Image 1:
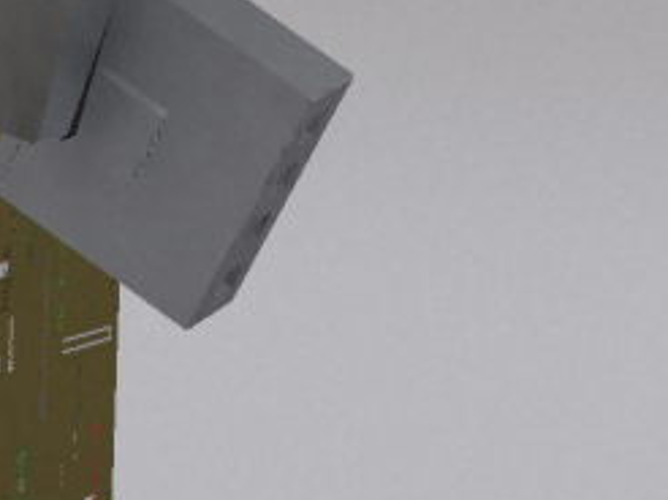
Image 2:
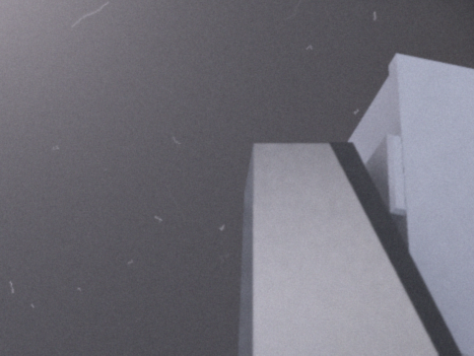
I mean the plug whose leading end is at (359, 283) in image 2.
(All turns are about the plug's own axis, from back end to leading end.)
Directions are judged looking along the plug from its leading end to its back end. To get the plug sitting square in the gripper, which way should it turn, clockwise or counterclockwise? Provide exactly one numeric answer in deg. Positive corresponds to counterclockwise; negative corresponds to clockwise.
-14.8
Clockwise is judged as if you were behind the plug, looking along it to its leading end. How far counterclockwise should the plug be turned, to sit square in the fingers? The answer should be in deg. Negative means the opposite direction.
14.8
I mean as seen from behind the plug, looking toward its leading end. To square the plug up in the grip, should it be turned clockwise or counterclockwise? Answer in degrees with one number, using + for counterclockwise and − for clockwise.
14.8
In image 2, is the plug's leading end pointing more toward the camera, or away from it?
away
